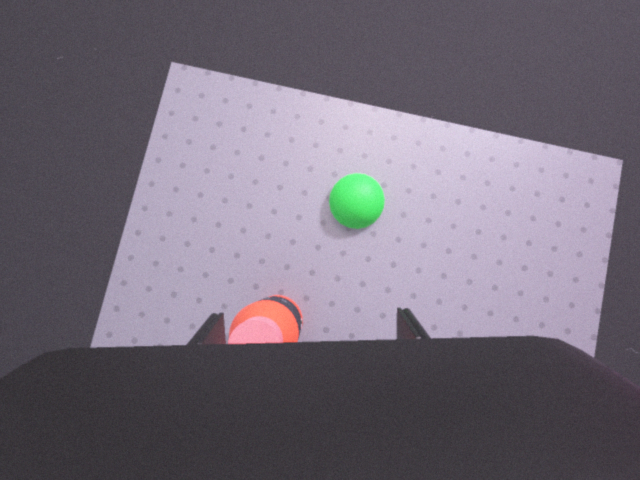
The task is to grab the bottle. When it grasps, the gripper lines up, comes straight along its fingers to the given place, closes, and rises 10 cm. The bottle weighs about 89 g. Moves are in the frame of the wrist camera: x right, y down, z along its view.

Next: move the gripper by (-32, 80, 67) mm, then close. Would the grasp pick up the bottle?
No

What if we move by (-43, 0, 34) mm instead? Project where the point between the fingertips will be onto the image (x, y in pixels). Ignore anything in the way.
(230, 314)

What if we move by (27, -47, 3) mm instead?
(371, 222)
